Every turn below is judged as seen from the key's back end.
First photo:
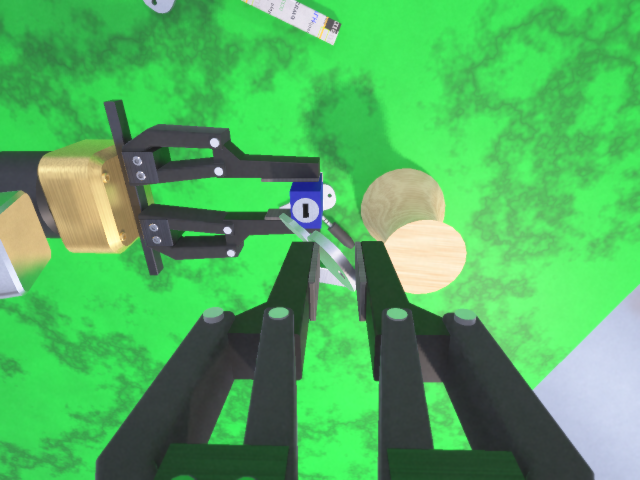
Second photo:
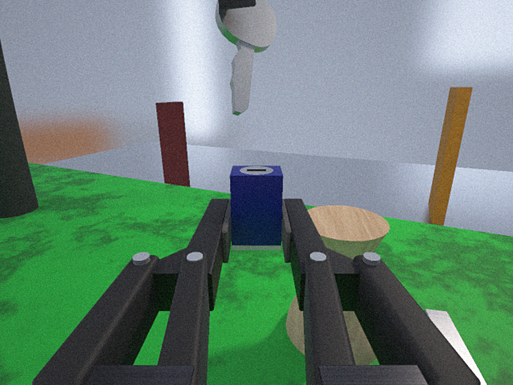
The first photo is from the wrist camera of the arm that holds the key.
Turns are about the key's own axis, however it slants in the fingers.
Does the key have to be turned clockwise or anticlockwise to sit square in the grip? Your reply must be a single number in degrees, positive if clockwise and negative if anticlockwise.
25
